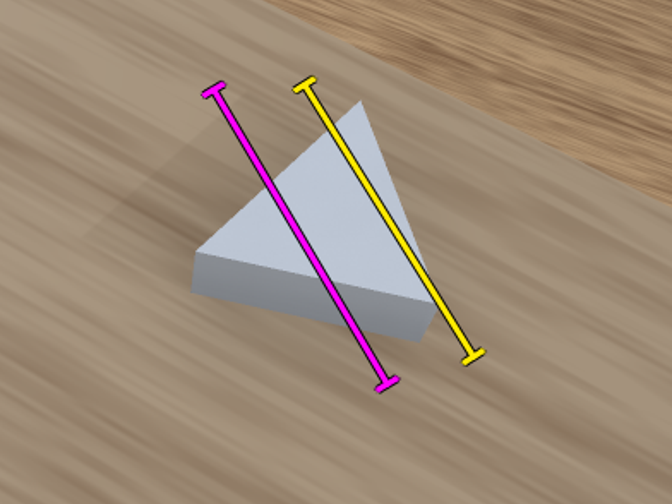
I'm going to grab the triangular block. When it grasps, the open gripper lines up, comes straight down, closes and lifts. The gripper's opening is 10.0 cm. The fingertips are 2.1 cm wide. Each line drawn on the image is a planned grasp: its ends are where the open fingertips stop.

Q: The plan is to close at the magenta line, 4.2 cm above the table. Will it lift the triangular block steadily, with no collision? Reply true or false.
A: false
